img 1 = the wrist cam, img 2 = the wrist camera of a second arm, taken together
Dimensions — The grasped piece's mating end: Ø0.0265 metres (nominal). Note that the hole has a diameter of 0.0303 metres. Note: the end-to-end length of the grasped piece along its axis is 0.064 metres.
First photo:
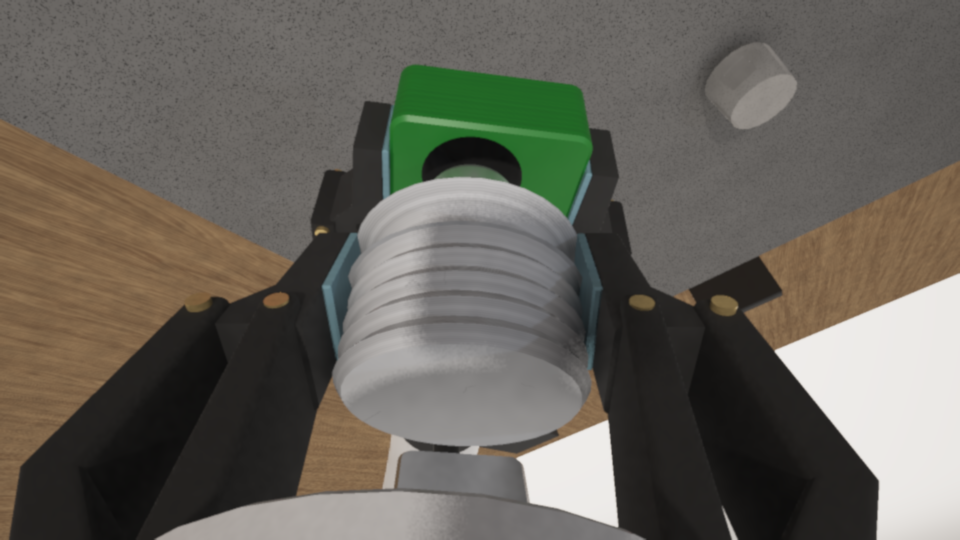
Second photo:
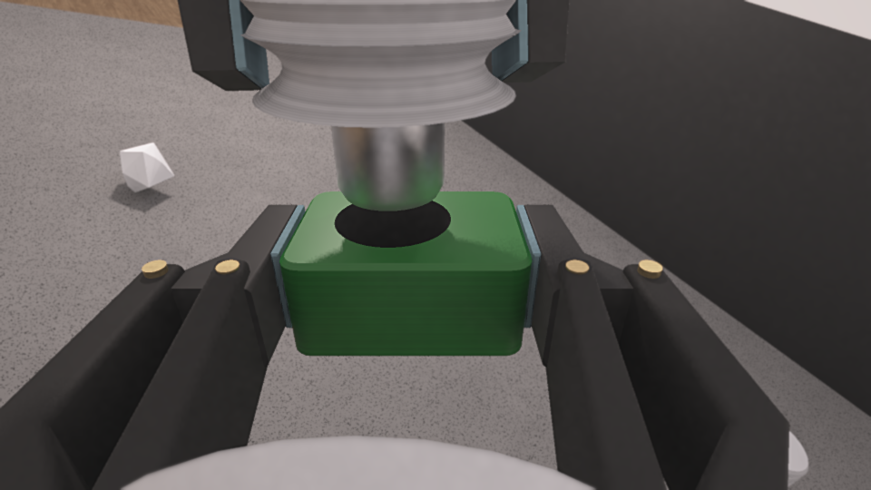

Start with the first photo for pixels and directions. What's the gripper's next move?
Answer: It's lined up and straight, so guide it straight in.
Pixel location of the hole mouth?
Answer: (471, 177)
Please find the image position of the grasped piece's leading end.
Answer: (470, 196)
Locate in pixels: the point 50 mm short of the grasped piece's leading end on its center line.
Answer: (464, 346)
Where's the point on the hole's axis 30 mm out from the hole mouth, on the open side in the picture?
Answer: (468, 254)
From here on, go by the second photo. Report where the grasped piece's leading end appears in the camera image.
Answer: (391, 190)
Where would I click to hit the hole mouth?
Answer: (393, 218)
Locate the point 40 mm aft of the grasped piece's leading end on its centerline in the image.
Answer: (382, 14)
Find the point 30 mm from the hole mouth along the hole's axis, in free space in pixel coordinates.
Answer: (387, 101)
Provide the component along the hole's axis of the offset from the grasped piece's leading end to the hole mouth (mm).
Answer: 7.9 mm
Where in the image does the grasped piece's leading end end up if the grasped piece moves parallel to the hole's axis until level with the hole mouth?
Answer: (393, 218)
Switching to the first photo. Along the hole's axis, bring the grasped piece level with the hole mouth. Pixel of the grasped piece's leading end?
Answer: (471, 177)
